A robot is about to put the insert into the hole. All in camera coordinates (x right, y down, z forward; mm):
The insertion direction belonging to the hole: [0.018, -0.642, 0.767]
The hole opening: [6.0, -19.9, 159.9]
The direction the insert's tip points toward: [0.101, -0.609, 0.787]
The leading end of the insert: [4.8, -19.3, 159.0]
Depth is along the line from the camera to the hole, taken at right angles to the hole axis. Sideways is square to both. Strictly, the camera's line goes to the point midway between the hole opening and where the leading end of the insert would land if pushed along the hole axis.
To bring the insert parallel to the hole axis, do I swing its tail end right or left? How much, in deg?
Right, 5°
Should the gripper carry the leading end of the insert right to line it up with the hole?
Yes
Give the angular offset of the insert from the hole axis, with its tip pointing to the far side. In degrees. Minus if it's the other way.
2
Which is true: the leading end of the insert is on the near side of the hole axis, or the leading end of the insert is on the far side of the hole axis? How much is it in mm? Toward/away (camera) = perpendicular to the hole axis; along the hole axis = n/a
0 mm
